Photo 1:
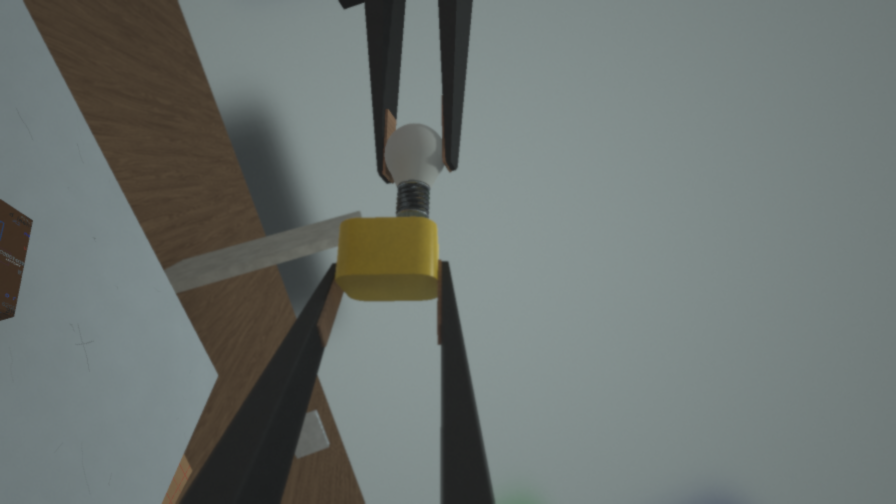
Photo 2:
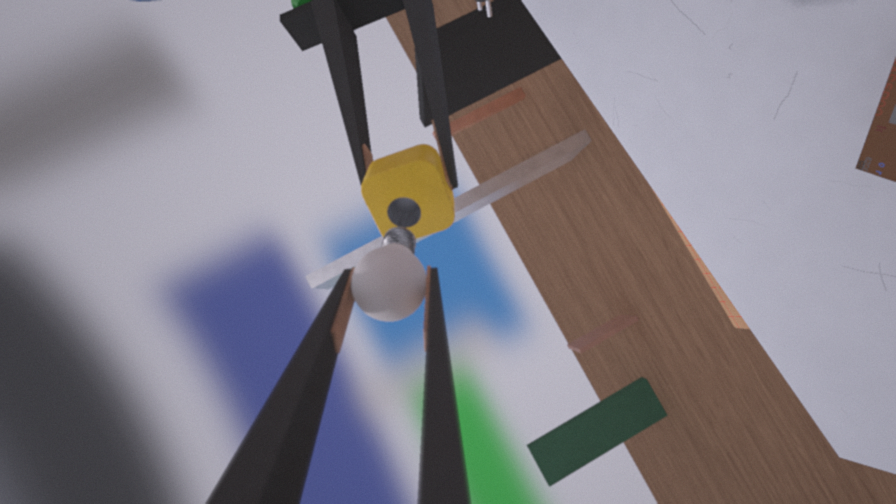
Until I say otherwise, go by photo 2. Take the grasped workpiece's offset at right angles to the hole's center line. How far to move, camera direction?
5.8 mm toward the camera.

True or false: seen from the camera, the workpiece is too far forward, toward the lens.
False

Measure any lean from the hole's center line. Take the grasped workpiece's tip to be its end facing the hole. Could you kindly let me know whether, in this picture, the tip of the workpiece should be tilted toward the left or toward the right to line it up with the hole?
The tip should be tilted toward the left.

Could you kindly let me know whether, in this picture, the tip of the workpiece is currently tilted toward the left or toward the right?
The tip is tilted toward the right.
